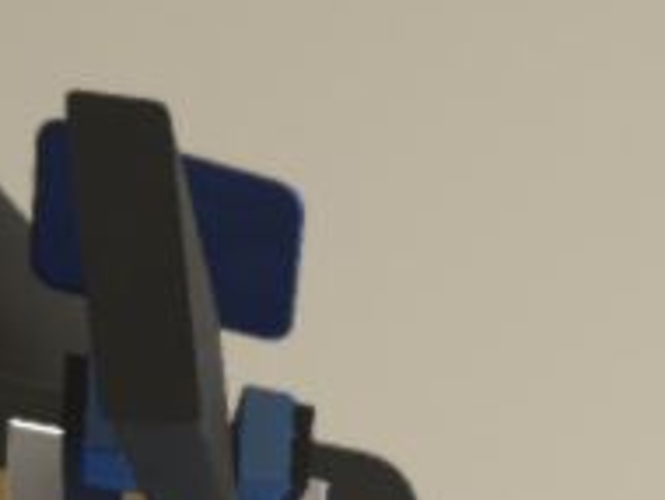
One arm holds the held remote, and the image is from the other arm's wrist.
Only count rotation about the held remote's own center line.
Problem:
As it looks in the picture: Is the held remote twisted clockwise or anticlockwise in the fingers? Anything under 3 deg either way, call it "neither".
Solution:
anticlockwise
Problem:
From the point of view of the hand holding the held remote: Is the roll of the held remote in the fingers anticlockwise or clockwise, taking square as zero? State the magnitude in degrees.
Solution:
clockwise, 8 deg
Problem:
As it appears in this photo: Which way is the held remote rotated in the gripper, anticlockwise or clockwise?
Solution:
anticlockwise
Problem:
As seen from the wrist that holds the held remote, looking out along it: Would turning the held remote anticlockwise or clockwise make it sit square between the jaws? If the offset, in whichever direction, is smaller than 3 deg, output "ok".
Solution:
anticlockwise
